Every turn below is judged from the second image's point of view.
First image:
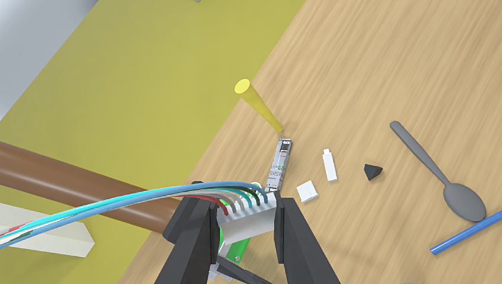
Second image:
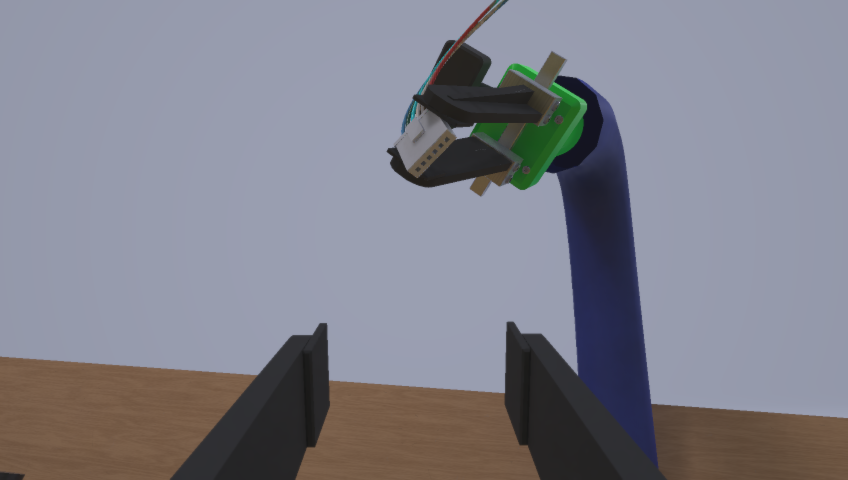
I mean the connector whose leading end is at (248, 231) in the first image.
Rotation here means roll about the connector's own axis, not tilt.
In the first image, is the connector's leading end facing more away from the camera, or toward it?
away
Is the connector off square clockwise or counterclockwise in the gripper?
clockwise
